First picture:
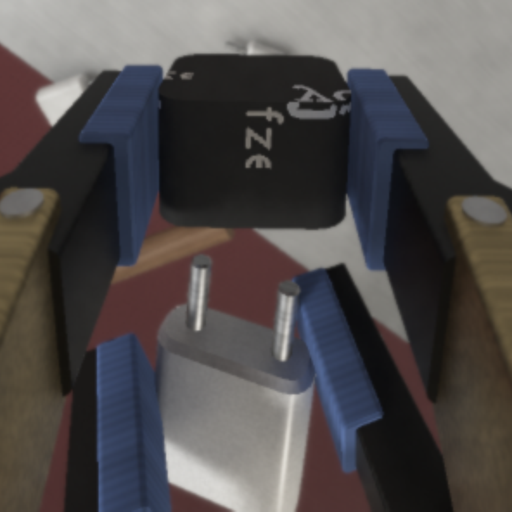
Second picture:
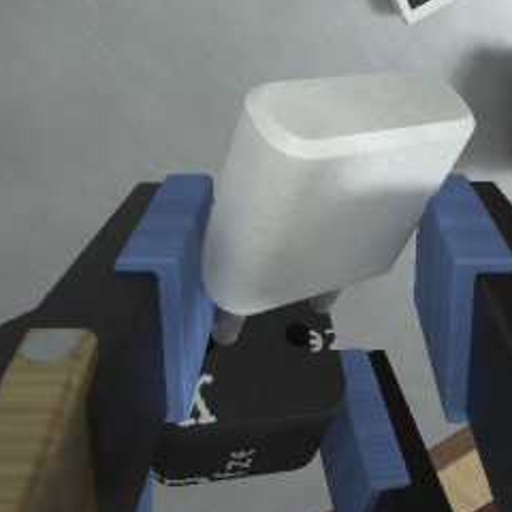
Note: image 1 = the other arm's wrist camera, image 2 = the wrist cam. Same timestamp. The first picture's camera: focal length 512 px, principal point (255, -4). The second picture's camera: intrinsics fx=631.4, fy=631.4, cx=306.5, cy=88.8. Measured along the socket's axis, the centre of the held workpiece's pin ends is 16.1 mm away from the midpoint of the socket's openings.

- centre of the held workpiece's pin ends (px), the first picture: (244, 272)
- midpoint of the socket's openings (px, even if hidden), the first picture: (249, 184)
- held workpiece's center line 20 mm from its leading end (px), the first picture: (235, 357)
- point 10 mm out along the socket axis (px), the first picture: (248, 228)
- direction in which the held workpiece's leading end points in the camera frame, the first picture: [0.10, -0.98, -0.16]
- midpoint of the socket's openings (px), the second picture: (250, 338)
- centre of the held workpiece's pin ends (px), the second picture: (273, 318)
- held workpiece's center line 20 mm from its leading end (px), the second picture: (307, 244)
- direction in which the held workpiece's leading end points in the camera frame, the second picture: [-0.29, 0.78, 0.56]
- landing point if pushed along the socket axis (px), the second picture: (258, 367)
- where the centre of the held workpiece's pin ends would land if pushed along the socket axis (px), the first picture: (245, 199)
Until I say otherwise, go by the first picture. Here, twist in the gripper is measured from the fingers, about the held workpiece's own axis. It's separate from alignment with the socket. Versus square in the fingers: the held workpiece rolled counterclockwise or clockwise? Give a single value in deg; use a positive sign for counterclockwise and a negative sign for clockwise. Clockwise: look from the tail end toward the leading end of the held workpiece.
+29.2
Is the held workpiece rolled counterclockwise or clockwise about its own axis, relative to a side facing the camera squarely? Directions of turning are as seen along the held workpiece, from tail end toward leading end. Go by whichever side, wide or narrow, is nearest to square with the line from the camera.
counterclockwise
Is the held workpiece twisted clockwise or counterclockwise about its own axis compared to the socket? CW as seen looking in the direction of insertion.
counterclockwise
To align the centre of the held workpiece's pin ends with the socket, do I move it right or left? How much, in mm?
0.7 mm right
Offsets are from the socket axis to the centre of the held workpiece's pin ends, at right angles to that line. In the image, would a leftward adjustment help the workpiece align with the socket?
No
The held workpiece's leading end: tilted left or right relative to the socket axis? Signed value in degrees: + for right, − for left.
+4.8
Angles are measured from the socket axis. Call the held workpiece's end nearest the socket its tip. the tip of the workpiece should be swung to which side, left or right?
left
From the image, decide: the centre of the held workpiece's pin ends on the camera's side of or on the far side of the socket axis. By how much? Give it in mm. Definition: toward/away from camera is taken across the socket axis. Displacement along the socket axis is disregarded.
6.0 mm to the camera's side
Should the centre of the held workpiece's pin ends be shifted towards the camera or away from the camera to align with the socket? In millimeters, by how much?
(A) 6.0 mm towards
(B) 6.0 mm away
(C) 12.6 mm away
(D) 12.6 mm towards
B
